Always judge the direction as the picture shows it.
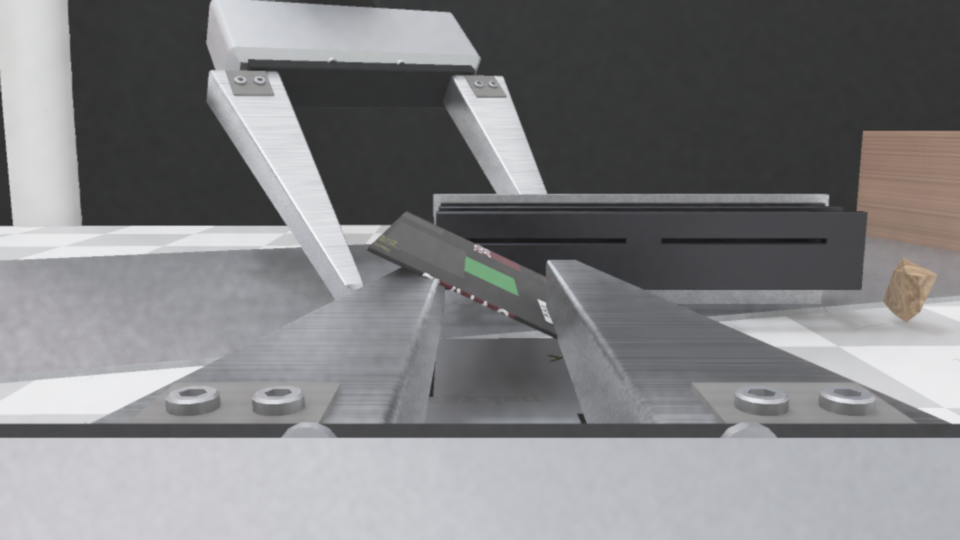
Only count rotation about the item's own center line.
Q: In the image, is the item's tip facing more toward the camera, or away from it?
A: away
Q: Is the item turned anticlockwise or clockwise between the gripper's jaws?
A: clockwise
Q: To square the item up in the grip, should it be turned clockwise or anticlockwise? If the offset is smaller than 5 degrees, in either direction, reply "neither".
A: anticlockwise
